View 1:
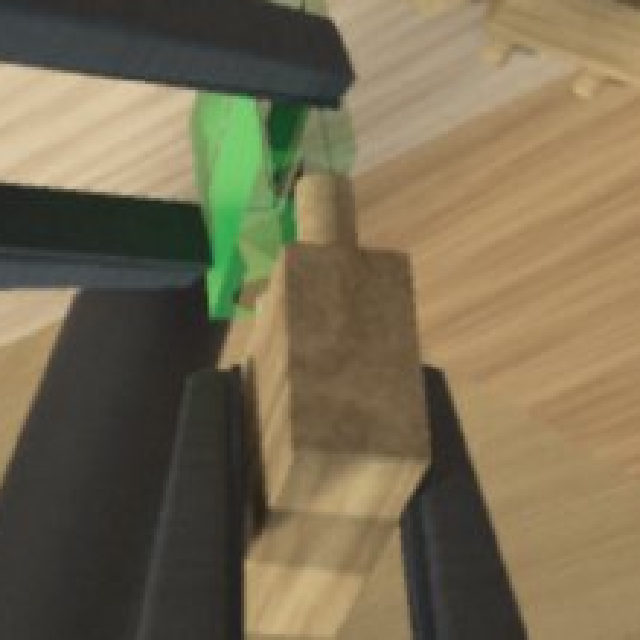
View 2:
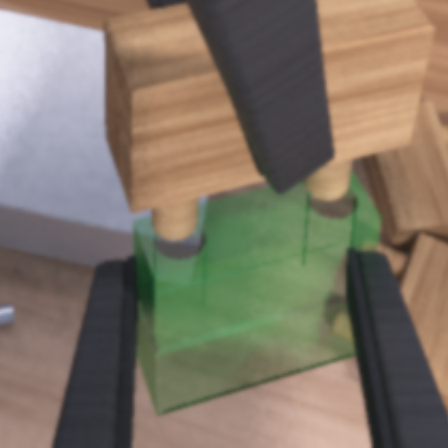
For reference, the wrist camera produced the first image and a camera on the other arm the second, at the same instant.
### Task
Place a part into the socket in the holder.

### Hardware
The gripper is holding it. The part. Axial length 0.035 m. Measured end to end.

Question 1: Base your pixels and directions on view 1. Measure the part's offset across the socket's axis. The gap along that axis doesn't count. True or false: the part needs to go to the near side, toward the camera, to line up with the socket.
True
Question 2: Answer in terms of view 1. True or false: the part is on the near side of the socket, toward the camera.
False
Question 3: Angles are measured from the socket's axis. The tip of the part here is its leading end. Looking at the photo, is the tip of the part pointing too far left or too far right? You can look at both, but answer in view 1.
It's pointing too far right.
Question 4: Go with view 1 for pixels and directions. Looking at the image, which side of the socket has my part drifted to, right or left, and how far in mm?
Right, 2.4 mm
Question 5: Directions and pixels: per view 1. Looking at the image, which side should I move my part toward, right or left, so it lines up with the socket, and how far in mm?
Left, 2.4 mm
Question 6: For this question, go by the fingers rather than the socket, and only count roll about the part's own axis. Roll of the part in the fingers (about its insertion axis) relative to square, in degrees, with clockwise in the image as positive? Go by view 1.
12°
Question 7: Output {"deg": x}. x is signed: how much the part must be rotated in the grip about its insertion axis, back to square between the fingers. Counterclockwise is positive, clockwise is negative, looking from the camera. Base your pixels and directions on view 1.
{"deg": 12}
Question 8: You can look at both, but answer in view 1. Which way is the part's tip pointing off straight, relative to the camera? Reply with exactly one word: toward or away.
away
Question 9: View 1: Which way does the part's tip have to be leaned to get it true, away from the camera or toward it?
Toward
